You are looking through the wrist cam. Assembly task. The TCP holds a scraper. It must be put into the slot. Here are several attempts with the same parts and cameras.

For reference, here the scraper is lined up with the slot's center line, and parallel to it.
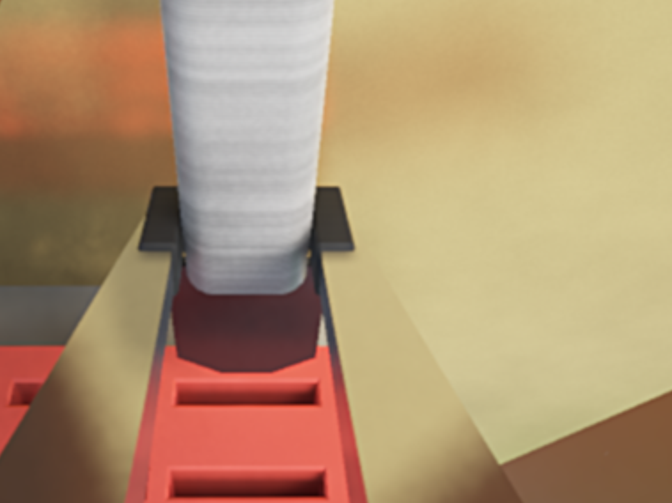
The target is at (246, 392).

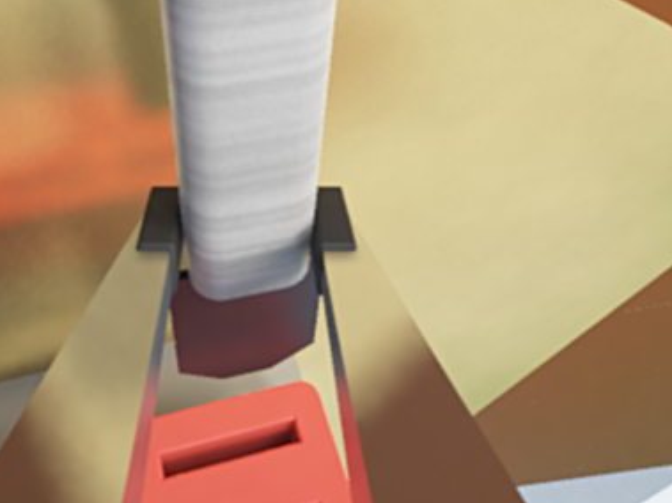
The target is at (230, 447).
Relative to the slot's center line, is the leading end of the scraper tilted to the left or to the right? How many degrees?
0 deg
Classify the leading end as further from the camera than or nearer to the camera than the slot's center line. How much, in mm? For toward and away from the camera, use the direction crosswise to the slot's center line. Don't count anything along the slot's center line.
further, 6.4 mm
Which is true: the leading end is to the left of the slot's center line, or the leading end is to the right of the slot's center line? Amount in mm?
right, 3.9 mm
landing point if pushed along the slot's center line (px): (246, 417)
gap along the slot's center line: 22.1 mm

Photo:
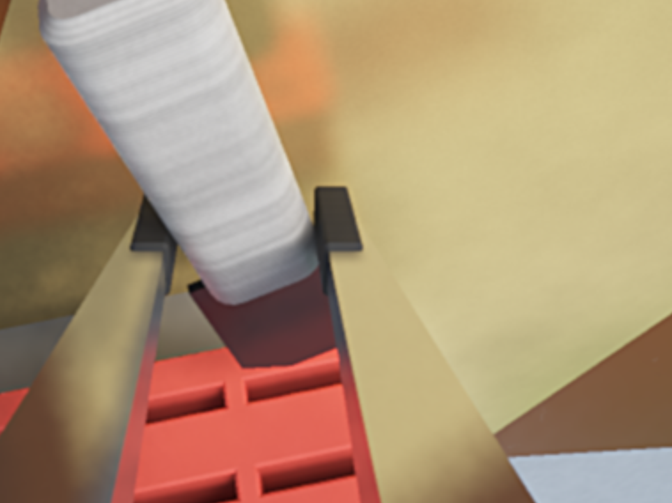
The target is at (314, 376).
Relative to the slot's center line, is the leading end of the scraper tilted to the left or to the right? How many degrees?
right, 9 deg
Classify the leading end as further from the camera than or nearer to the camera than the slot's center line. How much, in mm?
further, 0.2 mm
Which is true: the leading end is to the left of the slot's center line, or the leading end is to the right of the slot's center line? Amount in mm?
right, 0.2 mm
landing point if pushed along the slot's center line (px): (315, 375)
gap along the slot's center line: 9.7 mm

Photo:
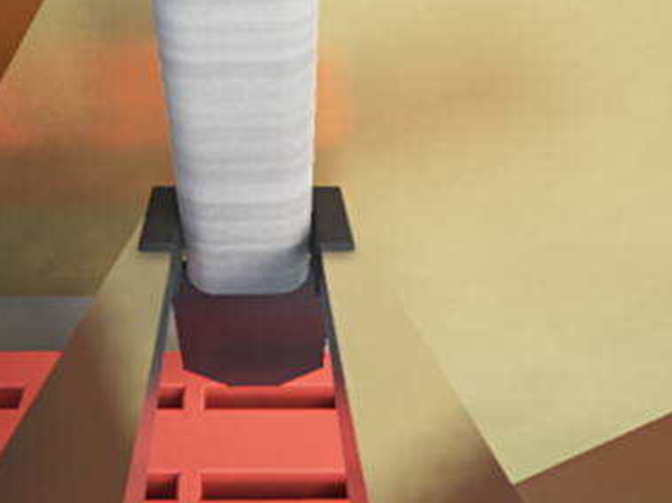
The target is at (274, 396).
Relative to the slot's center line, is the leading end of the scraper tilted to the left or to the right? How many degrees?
right, 2 deg
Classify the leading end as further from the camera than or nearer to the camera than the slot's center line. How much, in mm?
nearer, 3.8 mm
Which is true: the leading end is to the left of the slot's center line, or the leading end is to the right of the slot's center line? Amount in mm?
left, 4.3 mm
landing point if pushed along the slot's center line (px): (254, 413)
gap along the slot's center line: 12.7 mm
